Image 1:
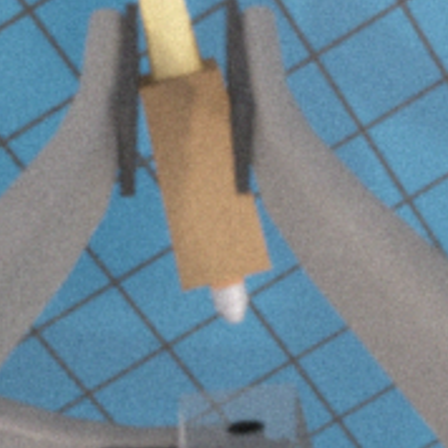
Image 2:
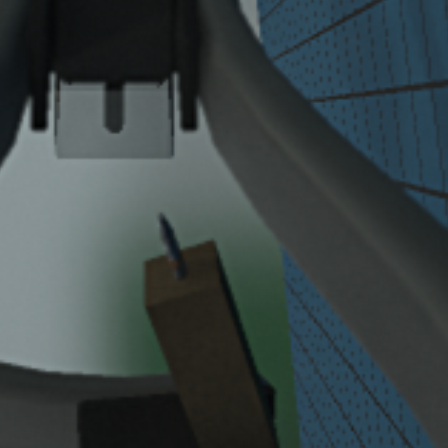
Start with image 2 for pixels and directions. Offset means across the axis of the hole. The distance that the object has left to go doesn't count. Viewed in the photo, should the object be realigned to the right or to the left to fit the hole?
Left
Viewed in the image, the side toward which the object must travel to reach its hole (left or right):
Left
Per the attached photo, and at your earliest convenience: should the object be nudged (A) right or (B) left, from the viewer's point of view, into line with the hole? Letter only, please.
B
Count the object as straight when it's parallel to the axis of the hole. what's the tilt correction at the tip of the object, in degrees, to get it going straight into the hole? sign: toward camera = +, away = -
+10°
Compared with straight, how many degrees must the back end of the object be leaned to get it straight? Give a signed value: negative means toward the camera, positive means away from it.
+10°
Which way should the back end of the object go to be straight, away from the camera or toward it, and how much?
Away from the camera, 10 degrees.
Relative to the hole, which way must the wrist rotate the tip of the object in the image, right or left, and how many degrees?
Right, 19 degrees
